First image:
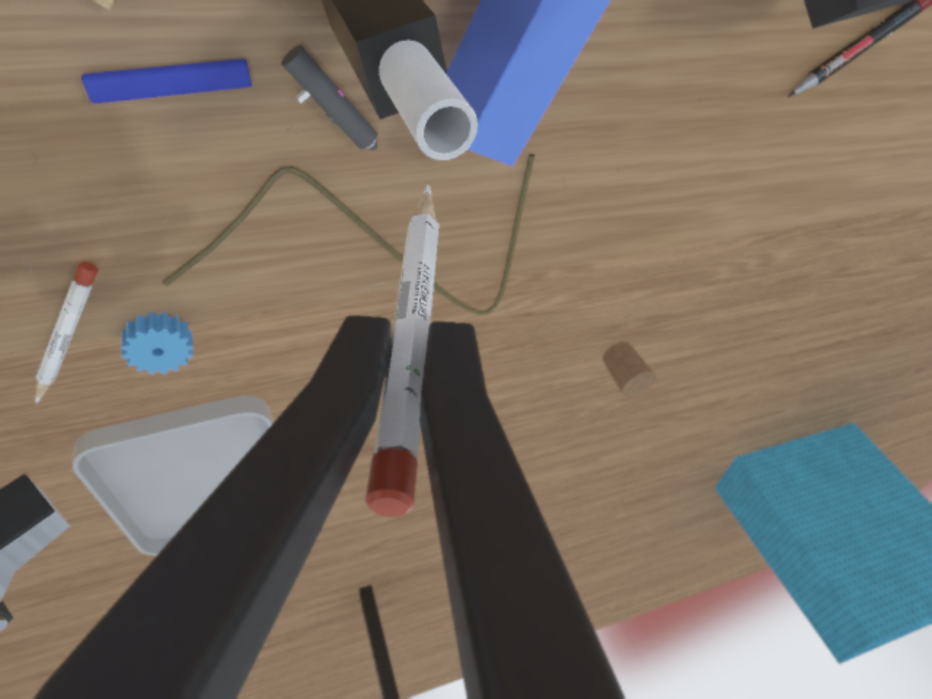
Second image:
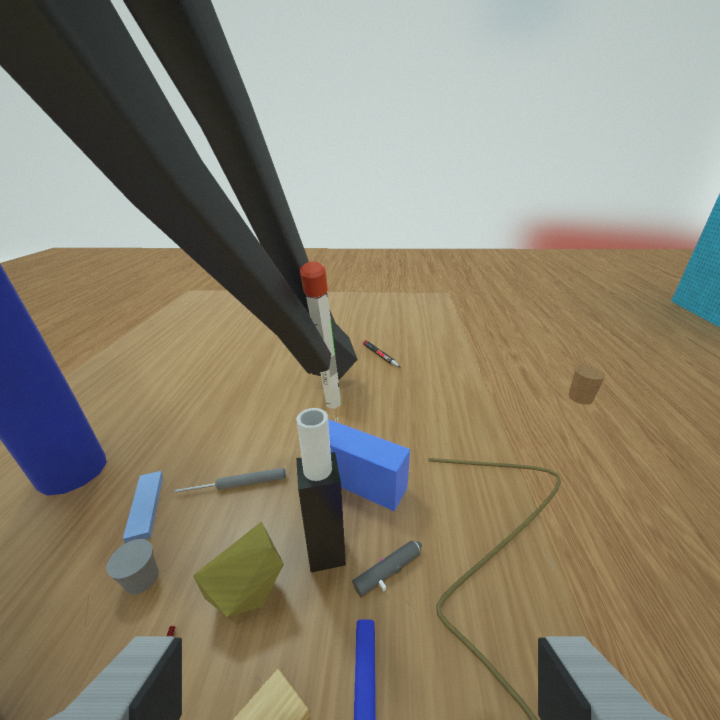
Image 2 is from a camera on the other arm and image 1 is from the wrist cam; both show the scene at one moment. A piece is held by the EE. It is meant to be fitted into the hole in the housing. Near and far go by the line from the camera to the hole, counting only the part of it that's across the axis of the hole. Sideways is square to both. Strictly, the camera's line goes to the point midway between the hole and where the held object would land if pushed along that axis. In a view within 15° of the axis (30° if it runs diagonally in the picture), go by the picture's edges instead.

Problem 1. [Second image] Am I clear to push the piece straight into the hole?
No. Swing the piece's back end 4 degrees to the right and 20 degrees further from the camera, pivoting on its leading end. Shift the piece 13 mm to the left and 9 mm further from the camera. Then slide it straight in.
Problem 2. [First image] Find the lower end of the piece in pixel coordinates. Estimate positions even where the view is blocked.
[428, 186]
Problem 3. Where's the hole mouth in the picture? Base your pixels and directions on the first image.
[447, 131]
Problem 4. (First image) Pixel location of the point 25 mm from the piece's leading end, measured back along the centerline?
[421, 239]
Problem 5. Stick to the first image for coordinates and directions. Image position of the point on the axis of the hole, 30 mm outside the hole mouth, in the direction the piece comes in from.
[487, 190]
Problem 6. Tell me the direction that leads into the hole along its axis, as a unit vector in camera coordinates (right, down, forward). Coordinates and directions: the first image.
[-0.33, -0.70, 0.64]
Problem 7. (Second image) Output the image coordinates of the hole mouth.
[312, 417]
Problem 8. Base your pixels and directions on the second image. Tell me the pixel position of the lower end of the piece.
[336, 421]
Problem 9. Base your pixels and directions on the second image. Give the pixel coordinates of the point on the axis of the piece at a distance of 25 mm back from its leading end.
[332, 395]
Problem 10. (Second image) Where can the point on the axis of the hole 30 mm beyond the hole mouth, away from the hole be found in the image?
[307, 371]
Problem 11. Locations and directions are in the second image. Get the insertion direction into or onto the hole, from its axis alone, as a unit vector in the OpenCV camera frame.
[0.01, 0.86, 0.50]
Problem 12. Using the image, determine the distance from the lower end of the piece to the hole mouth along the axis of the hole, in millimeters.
3
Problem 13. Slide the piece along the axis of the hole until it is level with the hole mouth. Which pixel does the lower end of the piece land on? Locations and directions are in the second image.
[336, 425]
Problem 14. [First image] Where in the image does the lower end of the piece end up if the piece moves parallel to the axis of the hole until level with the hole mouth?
[425, 181]
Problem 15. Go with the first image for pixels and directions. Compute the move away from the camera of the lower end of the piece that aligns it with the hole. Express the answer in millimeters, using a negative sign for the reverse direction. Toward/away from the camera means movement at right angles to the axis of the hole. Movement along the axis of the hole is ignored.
-9
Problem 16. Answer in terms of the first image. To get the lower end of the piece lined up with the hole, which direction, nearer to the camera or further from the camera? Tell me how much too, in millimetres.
9 mm nearer
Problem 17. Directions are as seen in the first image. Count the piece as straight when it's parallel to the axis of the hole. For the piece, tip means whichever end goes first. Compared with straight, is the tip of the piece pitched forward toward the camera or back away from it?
The tip is pitched back away from the camera.
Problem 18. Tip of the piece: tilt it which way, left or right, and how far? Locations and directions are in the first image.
18° to the left
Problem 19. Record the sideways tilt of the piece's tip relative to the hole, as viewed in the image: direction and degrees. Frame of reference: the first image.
Right, 18°
